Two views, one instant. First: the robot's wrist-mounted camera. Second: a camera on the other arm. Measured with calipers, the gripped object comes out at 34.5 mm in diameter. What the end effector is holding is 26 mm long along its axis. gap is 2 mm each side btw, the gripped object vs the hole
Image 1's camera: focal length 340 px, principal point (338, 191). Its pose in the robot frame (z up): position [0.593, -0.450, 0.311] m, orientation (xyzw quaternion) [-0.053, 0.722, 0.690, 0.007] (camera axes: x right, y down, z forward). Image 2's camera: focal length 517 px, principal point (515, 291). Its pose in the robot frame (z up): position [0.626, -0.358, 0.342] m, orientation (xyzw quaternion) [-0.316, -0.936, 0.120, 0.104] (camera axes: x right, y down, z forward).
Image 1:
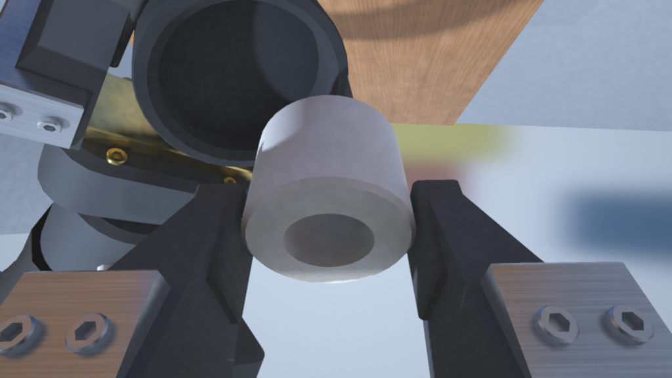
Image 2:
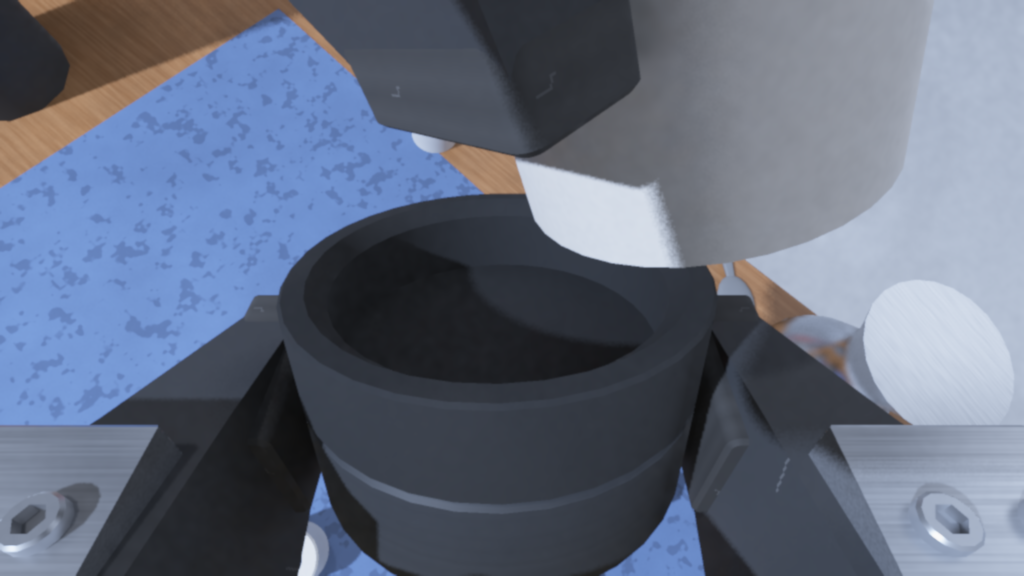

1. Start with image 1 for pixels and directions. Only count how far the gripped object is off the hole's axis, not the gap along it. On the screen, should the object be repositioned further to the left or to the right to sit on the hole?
It should be repositioned further to the left.
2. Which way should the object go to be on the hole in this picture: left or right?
left
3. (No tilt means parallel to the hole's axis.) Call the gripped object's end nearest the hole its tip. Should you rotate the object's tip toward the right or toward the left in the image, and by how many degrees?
Toward the left, 17°
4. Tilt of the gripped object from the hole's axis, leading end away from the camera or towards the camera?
Away
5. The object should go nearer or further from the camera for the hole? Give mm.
Nearer, 16.4 mm.
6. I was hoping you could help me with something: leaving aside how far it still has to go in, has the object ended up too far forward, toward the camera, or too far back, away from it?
back
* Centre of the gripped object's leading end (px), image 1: (329, 156)
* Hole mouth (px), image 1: (252, 92)
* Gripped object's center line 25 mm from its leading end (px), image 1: (328, 238)
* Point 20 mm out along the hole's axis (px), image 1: (269, 149)
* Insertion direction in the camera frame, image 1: [-0.33, -0.73, 0.60]
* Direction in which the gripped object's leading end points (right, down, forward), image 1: [-0.01, -0.73, 0.69]
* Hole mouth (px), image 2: (498, 262)
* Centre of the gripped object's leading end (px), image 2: (694, 158)
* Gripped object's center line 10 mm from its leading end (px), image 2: (685, 58)
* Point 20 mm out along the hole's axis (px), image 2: (494, 76)
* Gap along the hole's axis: 12.3 mm
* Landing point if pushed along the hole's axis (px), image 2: (676, 266)
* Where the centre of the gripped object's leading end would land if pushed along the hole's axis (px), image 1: (315, 126)
